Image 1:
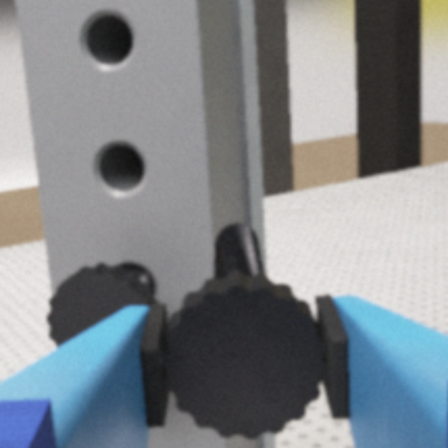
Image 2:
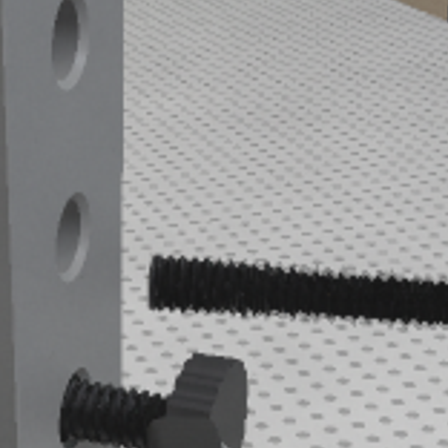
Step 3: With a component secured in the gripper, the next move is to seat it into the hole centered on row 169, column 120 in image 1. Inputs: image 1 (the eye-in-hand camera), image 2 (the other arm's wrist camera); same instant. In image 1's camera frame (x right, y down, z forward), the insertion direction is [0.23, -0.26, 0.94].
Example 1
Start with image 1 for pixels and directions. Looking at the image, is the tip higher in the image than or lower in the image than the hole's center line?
Lower
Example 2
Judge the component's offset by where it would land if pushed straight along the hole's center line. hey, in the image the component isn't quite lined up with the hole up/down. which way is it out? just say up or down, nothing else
down
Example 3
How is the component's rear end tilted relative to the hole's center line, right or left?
Right
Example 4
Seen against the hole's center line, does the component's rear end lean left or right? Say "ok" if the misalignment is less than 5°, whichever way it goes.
Right
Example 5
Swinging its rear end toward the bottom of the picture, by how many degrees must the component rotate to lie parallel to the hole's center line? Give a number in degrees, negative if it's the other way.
+1
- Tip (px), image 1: (236, 243)
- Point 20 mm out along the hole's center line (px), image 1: (84, 191)
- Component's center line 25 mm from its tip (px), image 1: (239, 287)
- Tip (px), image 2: (152, 282)
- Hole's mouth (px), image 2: (73, 237)
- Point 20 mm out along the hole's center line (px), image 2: (236, 260)
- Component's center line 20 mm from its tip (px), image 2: (302, 293)
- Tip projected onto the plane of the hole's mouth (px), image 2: (135, 279)
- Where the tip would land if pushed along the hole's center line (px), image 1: (238, 240)
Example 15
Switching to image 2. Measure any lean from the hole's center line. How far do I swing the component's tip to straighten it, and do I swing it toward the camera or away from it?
9°, away from the camera
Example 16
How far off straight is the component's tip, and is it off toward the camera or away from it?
9°, toward the camera
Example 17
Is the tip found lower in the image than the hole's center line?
Yes
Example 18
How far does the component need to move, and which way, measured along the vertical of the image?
4.1 mm toward the top
